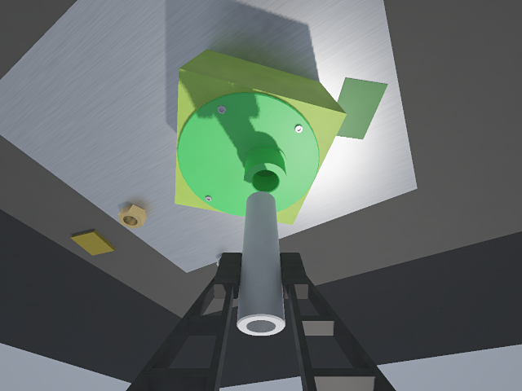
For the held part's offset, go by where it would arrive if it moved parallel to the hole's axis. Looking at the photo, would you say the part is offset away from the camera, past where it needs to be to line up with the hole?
Yes
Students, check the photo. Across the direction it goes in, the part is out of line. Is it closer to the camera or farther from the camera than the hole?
Farther
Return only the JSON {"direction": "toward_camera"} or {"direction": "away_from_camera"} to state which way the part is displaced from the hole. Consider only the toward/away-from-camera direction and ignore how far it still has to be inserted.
{"direction": "away_from_camera"}
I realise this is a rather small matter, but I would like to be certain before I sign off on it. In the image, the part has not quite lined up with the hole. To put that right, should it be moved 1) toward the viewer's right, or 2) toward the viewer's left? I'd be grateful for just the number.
1
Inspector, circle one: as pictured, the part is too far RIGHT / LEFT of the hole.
Left
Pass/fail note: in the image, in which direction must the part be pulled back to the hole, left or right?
Right
